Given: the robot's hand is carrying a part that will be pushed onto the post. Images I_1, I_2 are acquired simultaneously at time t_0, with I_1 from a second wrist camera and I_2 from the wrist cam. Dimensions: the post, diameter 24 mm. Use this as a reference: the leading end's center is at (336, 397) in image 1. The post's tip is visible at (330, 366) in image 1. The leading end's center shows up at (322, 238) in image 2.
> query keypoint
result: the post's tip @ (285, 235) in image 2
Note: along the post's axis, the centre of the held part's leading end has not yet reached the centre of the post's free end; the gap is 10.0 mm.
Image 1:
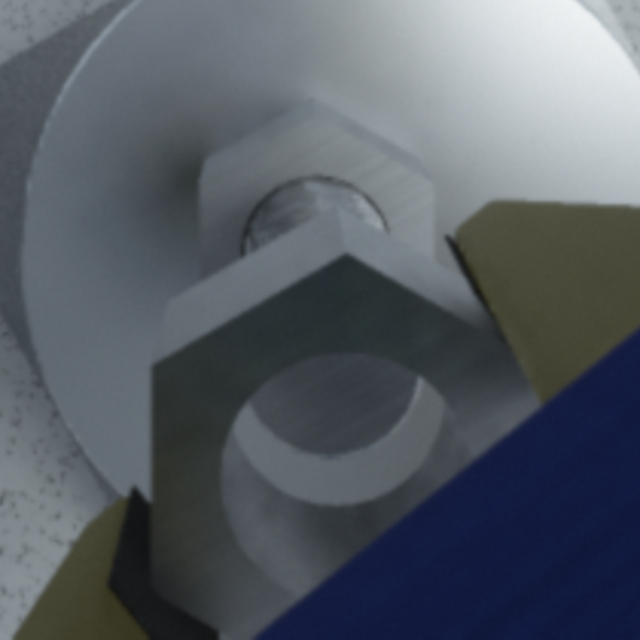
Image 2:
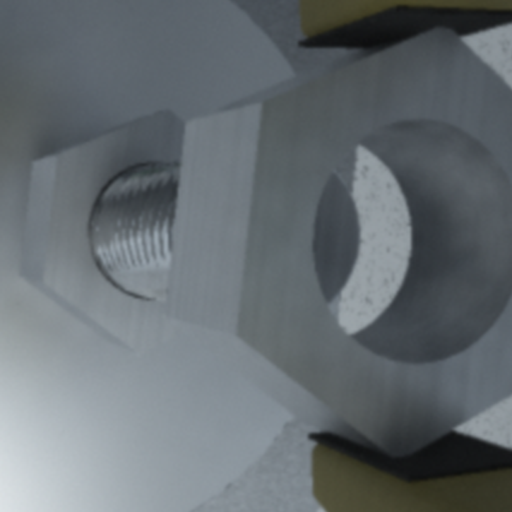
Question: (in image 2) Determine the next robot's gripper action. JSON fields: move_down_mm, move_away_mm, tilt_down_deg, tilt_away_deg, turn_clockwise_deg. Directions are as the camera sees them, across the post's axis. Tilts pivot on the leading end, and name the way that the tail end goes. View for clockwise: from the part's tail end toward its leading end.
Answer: {"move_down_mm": -0.2, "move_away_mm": 0.0, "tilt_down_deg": 0, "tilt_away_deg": 0, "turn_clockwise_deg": 0}
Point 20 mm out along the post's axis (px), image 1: (339, 435)
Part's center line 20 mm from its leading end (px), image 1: (346, 476)
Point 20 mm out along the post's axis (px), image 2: (367, 237)
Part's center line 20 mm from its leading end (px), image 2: (419, 241)
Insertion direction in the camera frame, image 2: [-0.33, -0.02, 0.94]
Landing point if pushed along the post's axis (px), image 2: (285, 236)
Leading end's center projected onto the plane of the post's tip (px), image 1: (332, 365)
